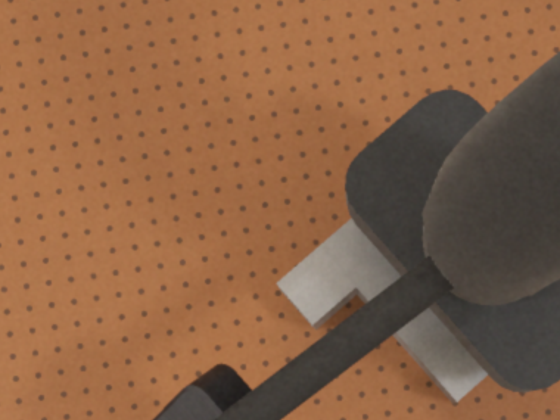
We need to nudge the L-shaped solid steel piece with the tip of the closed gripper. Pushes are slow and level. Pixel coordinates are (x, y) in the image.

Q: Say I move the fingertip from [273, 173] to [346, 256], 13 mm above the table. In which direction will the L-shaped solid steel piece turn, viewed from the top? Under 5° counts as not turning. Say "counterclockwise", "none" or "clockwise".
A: none
